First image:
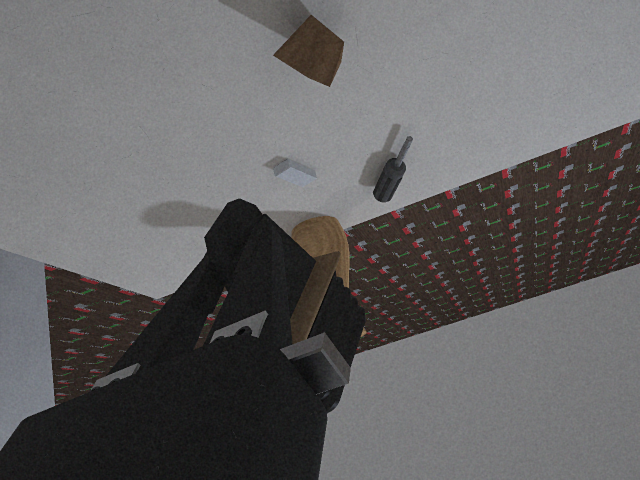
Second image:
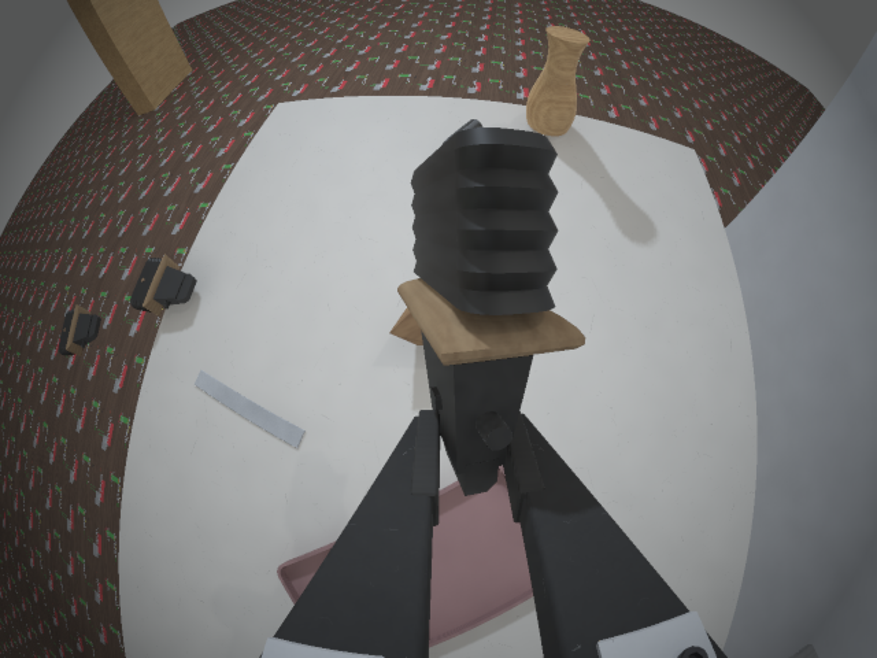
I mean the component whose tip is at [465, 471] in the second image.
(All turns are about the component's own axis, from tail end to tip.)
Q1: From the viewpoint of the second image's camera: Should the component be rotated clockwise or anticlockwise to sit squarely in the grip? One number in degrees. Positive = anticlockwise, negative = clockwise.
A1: -14

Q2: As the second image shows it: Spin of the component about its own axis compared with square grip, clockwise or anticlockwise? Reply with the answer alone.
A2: anticlockwise

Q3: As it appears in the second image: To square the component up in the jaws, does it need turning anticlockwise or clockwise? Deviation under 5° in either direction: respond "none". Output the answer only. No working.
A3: clockwise

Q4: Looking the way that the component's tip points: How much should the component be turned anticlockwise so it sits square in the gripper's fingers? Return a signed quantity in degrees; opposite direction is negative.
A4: -14
